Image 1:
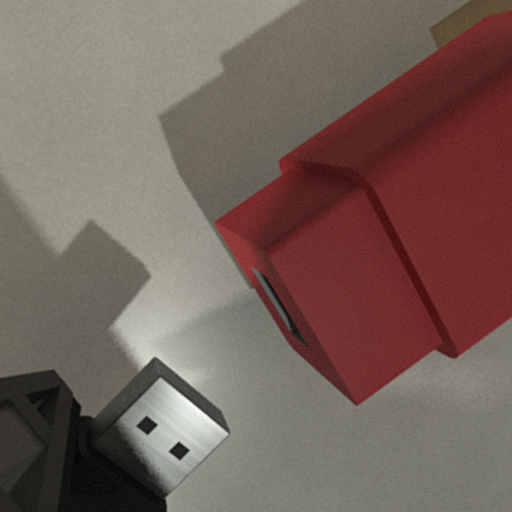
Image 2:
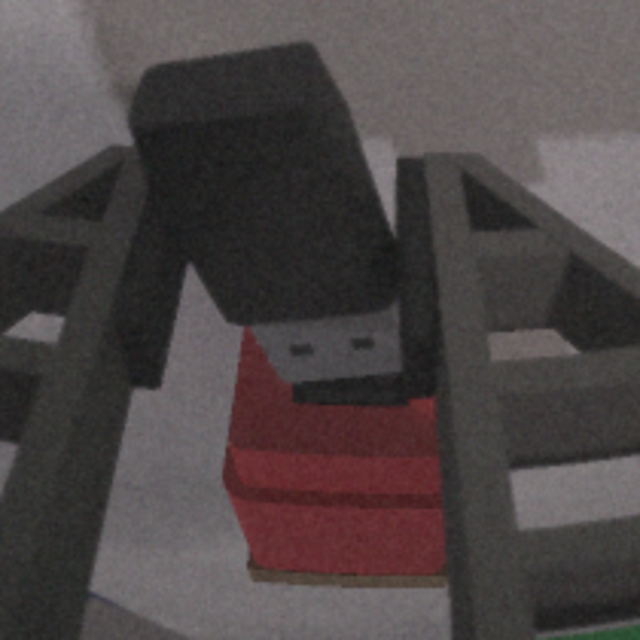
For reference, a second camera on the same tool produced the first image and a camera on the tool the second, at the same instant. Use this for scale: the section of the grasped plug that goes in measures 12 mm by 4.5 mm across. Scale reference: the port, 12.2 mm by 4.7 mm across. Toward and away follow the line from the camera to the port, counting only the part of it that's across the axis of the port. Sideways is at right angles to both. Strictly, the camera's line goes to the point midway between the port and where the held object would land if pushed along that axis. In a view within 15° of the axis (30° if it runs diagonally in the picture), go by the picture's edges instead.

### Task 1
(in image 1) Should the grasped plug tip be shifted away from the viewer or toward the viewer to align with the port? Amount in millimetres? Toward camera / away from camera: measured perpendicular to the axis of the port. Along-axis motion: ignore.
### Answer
Away, 3.5 mm
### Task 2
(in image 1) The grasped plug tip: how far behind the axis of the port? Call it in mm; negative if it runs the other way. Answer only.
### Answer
-3.5
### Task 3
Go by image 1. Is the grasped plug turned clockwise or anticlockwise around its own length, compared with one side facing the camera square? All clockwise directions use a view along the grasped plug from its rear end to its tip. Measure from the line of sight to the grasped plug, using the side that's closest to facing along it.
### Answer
Clockwise
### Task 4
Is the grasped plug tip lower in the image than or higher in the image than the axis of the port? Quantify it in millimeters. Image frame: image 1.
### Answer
Lower, 2.4 mm
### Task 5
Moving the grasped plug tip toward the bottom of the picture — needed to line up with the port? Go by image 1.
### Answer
No
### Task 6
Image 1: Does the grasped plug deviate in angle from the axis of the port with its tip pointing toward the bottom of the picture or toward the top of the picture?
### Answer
Up
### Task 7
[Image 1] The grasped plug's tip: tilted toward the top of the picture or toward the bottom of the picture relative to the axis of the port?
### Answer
Up
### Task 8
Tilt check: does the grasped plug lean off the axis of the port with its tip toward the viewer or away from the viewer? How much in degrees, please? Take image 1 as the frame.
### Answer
Toward, 12.1°
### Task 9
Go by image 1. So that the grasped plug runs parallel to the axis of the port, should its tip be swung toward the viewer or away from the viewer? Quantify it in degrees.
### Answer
Away, 12.1°
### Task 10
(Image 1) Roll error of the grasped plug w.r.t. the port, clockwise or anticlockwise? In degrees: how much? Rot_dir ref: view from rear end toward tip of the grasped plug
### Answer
Anticlockwise, 2.2°
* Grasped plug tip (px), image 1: (192, 393)
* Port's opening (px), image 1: (279, 307)
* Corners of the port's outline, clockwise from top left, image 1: (250, 265), (265, 276), (310, 349), (292, 334)
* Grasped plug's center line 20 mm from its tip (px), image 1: (82, 504)
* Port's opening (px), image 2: (351, 387)
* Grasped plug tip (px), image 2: (348, 358)
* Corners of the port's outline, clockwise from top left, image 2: (294, 365), (409, 369), (409, 407), (291, 402)
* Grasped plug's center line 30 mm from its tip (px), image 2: (242, 134)
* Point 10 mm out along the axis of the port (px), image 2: (351, 346)
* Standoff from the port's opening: 15.5 mm
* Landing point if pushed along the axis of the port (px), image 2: (349, 420)
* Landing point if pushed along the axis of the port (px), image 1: (296, 319)
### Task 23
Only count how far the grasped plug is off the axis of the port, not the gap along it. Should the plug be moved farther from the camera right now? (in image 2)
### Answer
Yes
